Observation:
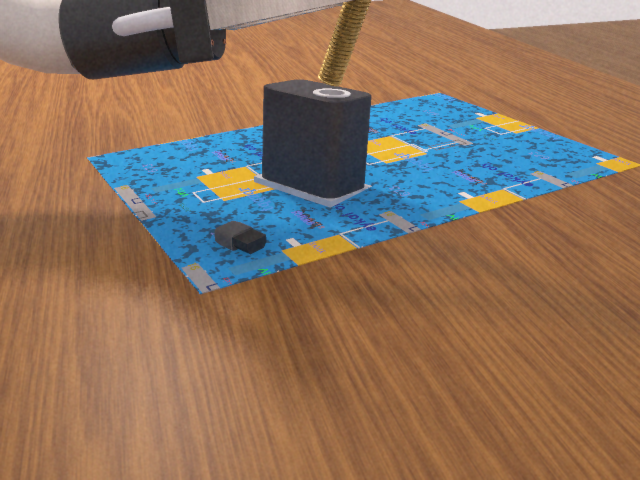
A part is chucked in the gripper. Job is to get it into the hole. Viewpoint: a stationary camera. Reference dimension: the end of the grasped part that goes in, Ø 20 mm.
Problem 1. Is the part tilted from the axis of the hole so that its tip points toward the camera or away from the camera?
Away
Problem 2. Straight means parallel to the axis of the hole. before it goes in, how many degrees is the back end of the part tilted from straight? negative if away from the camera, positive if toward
+12°
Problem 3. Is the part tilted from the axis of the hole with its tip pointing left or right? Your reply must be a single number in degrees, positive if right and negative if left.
-16
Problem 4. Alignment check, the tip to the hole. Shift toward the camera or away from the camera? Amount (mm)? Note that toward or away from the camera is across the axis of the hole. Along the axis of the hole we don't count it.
Hard to tell from this view: somewhere between 7 mm toward and 10 mm away. I'd look again from closer, or from another side.
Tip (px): (329, 80)
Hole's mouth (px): (331, 92)
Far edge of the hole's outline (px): (332, 89)
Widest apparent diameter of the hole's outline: 26 px
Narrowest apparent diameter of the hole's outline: 5 px
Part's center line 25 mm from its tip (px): (339, 51)
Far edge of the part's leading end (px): (330, 76)
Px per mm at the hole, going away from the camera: 0.2
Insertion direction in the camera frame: [-0.05, 0.92, 0.39]
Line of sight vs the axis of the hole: 79°
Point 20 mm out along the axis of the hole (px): (333, 67)
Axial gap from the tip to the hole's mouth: 10 mm
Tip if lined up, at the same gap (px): (332, 79)
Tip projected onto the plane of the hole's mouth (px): (328, 93)
